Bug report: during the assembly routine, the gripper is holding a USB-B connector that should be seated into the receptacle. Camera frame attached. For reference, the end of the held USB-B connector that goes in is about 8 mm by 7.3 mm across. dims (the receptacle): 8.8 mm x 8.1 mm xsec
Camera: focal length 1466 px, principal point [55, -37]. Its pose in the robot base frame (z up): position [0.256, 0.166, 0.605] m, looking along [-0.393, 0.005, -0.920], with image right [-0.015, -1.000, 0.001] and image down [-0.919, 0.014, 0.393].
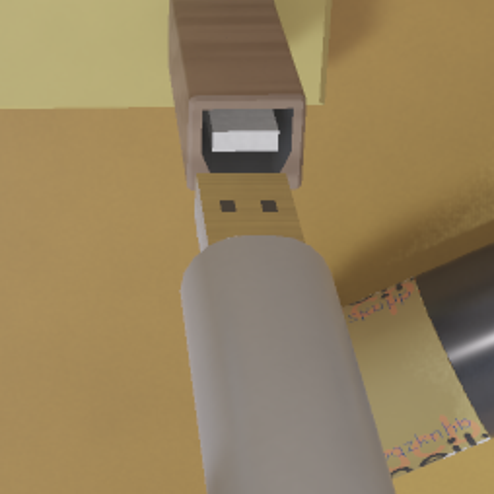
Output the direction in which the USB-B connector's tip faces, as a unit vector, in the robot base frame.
[0.01, 0.00, -1.00]
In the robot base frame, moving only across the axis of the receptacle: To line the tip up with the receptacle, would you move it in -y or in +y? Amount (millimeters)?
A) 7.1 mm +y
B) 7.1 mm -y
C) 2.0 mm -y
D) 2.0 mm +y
C
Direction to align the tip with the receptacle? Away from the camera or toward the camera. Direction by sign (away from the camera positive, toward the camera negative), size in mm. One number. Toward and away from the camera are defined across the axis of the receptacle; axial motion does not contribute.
0.6
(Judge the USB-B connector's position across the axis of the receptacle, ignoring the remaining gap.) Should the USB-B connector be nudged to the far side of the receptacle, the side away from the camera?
Yes
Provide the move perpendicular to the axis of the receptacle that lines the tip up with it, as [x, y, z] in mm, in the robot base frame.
[-0.2, -2.0, 0.0]
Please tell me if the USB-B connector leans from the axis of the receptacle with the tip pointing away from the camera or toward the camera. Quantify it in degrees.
Toward, 0.4 degrees
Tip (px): [238, 206]
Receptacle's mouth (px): [246, 145]
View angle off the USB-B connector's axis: 33.6 degrees
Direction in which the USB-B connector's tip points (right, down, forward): [0.00, -0.40, 0.92]
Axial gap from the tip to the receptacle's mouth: 11.0 mm
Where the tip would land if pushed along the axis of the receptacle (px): [225, 144]
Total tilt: 0.4 degrees
